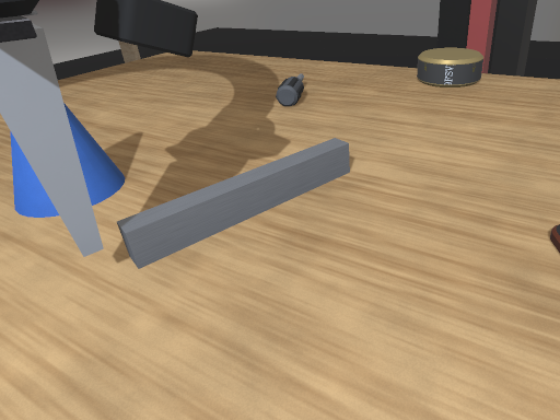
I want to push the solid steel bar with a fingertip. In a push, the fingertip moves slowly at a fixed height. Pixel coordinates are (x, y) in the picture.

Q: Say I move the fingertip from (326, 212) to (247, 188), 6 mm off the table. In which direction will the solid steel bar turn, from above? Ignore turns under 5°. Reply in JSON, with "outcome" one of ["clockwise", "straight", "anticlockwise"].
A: {"outcome": "anticlockwise"}
